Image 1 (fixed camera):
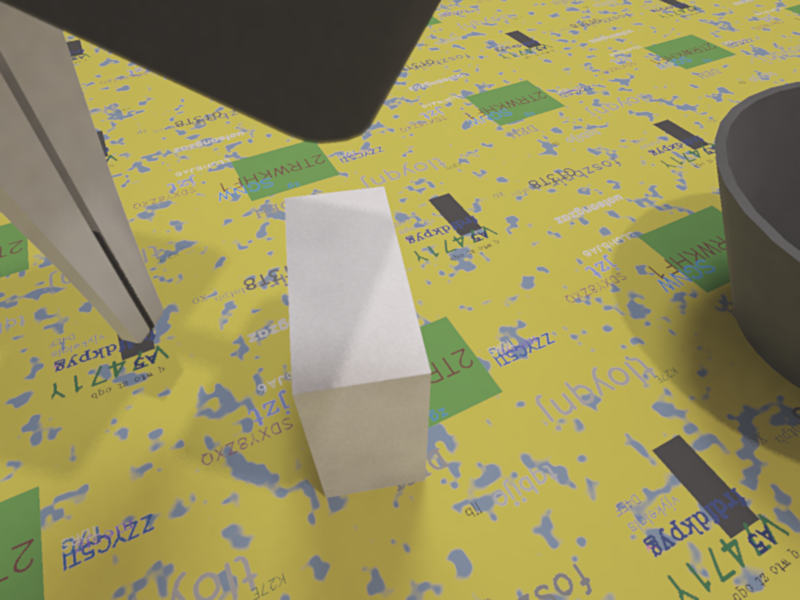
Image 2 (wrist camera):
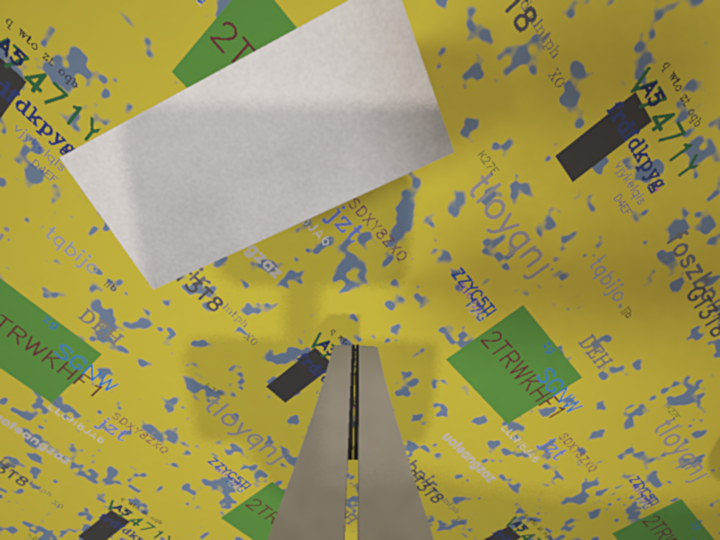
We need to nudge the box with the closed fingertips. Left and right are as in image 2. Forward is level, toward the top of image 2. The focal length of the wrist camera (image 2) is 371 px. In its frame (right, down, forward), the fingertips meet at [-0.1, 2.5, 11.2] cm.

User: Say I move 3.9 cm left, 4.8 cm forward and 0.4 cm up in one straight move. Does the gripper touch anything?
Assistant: Yes

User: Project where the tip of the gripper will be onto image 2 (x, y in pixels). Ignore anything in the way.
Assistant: [195, 195]

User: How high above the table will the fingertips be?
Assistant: 4.7 cm
